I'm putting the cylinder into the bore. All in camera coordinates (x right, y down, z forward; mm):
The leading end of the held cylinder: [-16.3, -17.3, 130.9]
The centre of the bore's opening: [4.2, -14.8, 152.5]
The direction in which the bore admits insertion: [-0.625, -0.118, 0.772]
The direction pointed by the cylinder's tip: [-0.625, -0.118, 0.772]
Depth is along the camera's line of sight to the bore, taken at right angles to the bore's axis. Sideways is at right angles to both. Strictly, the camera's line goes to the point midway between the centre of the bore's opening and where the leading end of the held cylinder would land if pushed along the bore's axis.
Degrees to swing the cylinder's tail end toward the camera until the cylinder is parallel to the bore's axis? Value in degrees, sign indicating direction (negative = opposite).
0

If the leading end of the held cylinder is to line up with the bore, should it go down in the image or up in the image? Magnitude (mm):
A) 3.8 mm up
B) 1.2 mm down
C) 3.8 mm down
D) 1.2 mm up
C

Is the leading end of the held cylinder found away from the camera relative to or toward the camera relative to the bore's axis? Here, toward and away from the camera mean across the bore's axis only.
toward
